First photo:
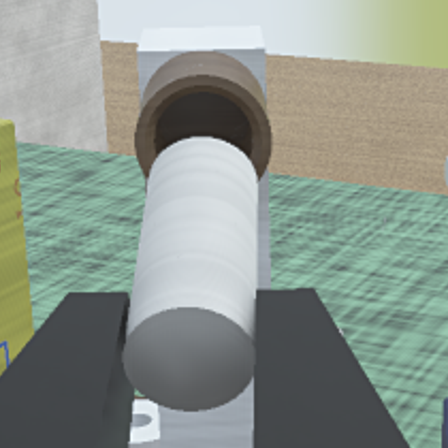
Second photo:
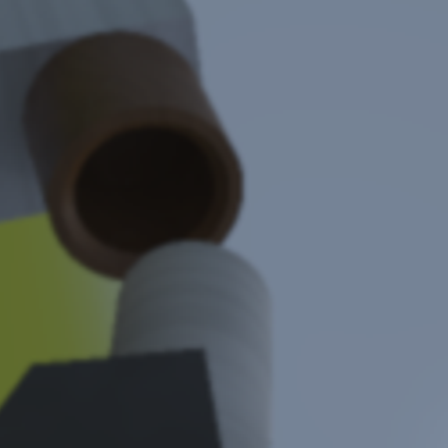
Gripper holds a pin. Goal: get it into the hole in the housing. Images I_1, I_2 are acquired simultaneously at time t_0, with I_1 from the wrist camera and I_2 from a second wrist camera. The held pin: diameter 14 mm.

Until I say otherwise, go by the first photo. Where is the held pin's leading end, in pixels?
[203, 185]
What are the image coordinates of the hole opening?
[203, 142]
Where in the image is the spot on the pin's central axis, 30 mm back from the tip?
[192, 325]
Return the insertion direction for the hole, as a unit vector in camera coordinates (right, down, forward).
[-0.08, -0.34, 0.94]
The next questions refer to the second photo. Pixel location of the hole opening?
[147, 197]
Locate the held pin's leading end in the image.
[194, 309]
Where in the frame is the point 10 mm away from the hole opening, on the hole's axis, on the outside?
[166, 245]
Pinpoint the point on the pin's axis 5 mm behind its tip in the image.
[192, 338]
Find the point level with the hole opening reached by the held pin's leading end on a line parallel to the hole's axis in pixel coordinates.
[148, 196]
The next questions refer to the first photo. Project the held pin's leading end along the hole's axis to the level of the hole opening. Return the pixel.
[203, 141]
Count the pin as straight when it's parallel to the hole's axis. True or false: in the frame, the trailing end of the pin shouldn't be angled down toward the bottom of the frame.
True
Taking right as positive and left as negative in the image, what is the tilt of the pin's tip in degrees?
3°
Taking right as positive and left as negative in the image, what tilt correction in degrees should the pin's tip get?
-3°
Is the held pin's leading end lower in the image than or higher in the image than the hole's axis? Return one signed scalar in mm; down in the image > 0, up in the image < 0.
-0.2
